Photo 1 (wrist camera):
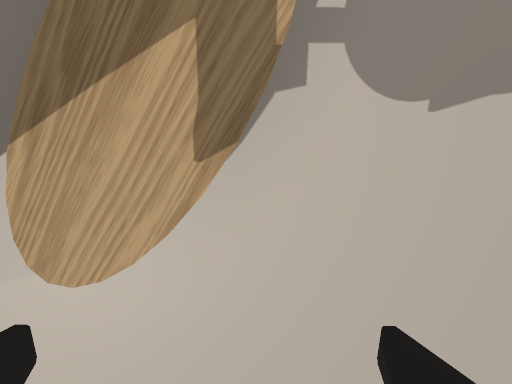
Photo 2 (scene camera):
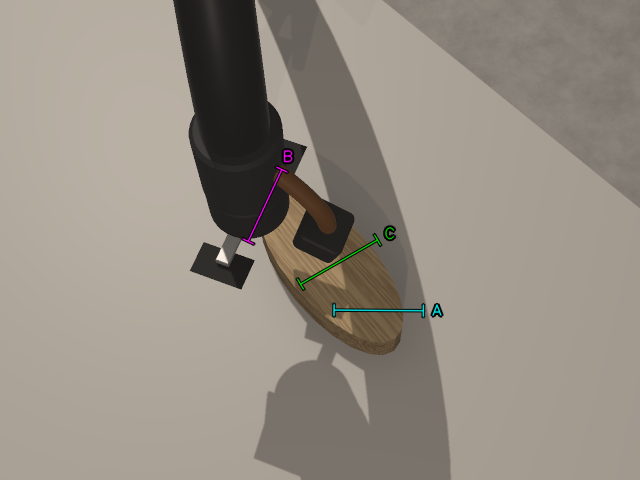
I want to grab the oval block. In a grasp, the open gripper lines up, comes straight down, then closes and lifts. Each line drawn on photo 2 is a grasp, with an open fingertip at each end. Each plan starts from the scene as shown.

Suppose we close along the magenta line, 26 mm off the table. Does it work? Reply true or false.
false

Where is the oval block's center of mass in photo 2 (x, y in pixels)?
[328, 268]

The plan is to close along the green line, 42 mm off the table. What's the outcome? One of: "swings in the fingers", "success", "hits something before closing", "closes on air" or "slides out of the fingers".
closes on air
